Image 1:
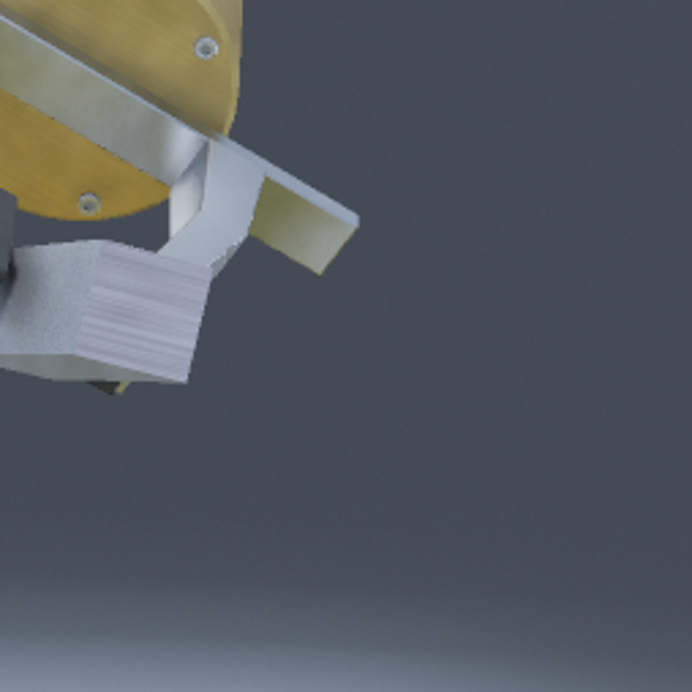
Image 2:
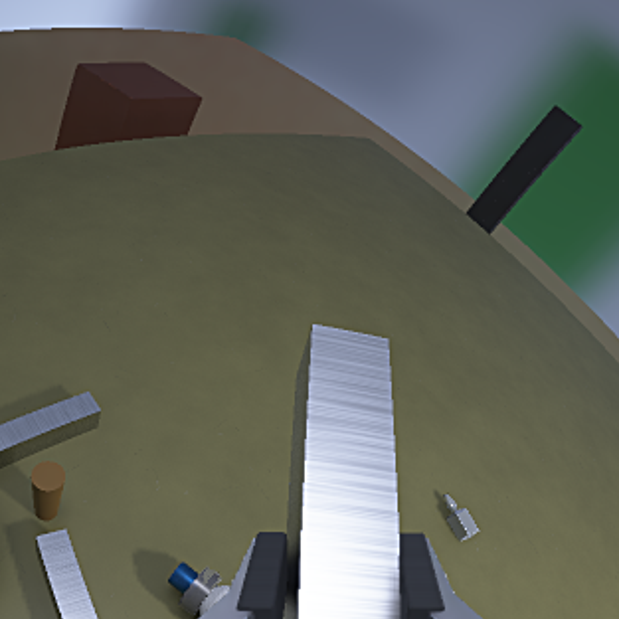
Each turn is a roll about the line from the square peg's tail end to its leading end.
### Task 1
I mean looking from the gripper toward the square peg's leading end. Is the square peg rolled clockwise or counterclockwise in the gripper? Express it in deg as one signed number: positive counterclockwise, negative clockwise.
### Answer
-15
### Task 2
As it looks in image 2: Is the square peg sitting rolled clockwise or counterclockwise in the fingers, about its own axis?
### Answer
clockwise
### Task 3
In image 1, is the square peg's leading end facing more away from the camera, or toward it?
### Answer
toward
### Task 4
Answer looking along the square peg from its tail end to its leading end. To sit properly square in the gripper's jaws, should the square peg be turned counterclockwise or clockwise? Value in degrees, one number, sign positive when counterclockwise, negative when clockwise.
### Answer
15
